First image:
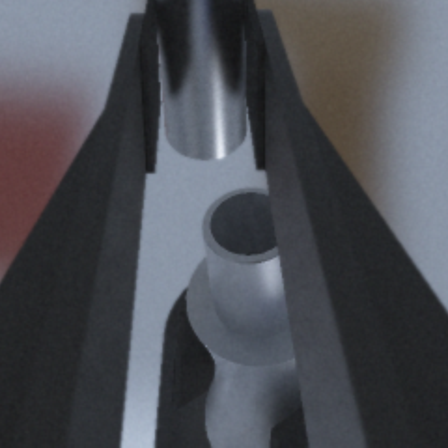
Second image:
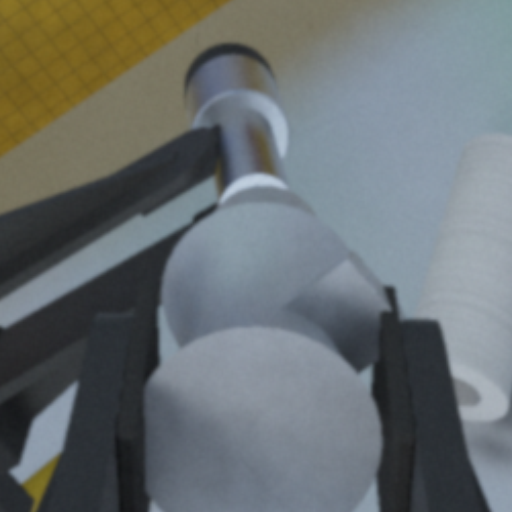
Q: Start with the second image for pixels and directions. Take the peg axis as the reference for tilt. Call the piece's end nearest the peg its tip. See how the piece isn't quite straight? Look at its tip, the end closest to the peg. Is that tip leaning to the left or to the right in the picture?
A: Right
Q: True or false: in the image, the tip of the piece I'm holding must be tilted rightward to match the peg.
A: False
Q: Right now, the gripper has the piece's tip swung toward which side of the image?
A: Right
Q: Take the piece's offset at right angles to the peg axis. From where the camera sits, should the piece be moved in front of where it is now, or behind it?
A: behind
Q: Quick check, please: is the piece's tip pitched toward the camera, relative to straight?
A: No
